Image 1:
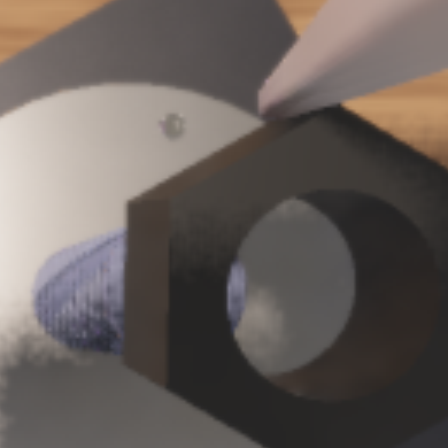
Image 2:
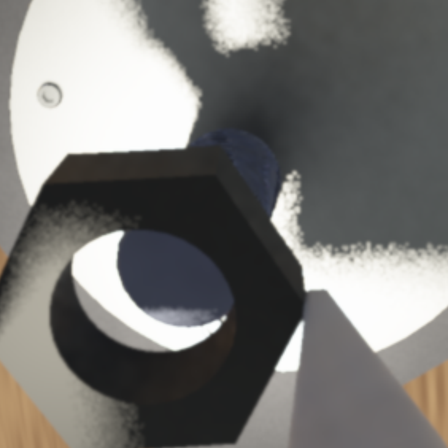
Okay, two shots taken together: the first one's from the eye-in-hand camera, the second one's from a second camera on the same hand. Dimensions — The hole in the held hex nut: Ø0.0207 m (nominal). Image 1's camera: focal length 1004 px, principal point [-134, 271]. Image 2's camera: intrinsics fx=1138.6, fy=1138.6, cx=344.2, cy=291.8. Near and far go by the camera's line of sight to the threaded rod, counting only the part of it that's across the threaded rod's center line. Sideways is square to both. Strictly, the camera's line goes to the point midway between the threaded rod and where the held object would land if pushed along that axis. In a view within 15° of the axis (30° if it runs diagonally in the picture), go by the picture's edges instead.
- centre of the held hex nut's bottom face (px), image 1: [264, 284]
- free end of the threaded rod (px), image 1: [175, 289]
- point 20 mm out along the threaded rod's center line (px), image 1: [231, 284]
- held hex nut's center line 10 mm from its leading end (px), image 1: [302, 290]
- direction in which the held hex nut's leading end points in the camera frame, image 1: [0.00, -0.05, 1.00]
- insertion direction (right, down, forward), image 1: [0.00, 0.04, 1.00]
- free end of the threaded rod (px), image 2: [183, 266]
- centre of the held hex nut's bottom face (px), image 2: [156, 274]
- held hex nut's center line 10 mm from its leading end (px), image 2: [148, 299]
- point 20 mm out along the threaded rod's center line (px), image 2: [157, 313]
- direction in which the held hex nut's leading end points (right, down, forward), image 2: [-0.07, -0.31, 0.95]
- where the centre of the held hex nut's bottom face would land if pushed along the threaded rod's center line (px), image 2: [179, 235]
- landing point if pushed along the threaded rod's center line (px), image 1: [209, 288]

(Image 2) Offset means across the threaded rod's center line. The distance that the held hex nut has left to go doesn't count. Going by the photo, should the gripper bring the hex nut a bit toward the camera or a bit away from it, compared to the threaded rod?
A bit away from the camera, 3.7 mm.

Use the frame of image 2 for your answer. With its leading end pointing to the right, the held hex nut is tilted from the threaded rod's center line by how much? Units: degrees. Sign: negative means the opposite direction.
-5

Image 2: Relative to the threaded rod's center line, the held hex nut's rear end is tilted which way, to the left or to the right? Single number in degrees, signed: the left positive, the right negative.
-5
